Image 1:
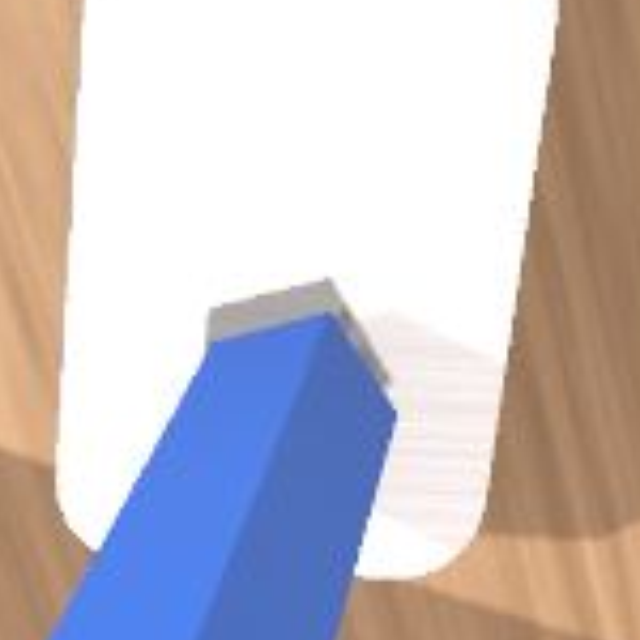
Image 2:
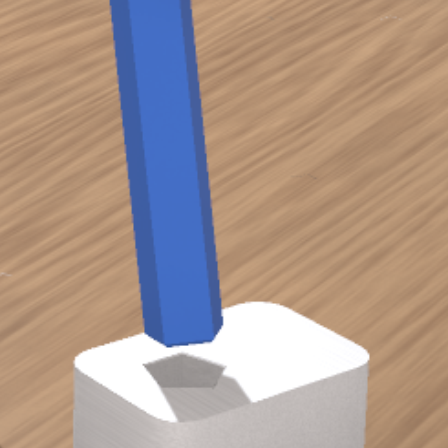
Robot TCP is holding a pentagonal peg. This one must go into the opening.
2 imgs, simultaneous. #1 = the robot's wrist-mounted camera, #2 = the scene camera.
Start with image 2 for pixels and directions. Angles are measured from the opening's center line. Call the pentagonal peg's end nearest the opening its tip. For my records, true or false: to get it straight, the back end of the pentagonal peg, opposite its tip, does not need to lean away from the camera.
True
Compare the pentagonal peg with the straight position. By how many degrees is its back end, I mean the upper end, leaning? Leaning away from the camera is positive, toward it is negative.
+8°
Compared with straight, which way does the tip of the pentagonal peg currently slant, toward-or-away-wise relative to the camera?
Toward the camera
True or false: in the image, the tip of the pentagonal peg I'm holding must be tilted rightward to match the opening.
False
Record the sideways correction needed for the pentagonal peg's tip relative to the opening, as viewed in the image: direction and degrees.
Left, 7°
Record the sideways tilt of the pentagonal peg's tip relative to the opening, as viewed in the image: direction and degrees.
Right, 7°
